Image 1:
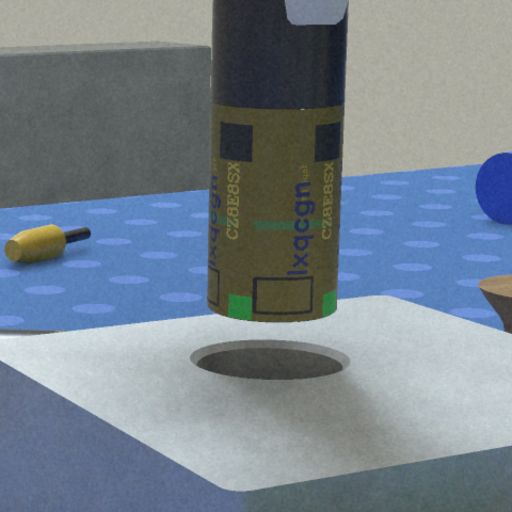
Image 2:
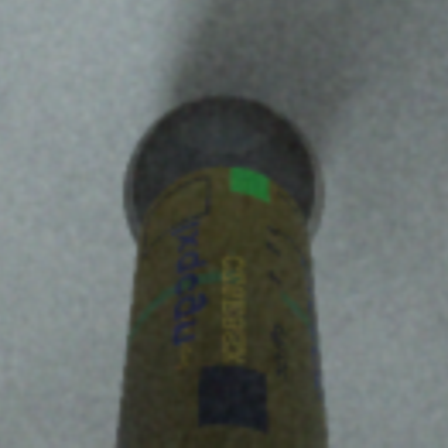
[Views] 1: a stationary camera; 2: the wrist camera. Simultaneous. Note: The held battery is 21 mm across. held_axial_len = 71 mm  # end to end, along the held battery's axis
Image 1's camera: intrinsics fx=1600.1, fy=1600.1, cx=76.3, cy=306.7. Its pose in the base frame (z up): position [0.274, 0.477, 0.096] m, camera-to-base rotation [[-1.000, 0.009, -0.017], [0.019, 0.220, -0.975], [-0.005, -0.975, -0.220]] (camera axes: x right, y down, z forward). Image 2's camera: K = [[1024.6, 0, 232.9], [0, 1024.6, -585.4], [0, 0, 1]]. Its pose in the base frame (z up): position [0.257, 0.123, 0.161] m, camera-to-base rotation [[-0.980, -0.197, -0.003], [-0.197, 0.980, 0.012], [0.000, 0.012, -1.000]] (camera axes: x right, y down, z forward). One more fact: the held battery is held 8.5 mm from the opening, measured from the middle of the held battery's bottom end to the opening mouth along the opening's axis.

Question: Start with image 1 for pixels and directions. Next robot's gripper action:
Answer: It's lined up and straight, so slide it straight in.
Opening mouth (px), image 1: [269, 358]
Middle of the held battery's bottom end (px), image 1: [271, 308]
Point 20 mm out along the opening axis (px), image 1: [272, 238]
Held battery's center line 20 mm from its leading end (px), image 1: [275, 186]
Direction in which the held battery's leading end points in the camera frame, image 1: [0.00, 0.97, 0.24]
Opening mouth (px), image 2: [223, 194]
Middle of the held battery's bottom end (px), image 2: [224, 248]
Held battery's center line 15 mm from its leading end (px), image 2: [223, 367]
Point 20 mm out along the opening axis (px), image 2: [222, 335]
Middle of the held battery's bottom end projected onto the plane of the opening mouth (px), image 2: [224, 194]
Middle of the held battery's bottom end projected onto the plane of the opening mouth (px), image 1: [270, 358]
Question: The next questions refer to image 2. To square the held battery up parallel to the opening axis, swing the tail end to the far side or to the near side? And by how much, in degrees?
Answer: Near side, 1°
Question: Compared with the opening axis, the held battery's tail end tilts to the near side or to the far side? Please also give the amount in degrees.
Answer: Far side, 1°
